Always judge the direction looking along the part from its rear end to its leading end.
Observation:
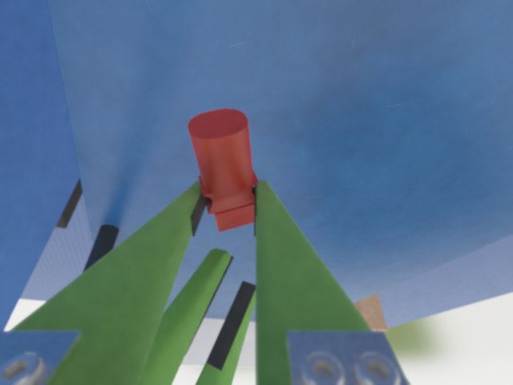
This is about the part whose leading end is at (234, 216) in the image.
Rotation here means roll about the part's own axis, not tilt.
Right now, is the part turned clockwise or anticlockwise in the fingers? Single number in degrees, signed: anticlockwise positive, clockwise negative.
+17

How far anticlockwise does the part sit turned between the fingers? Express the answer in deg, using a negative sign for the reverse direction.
+17
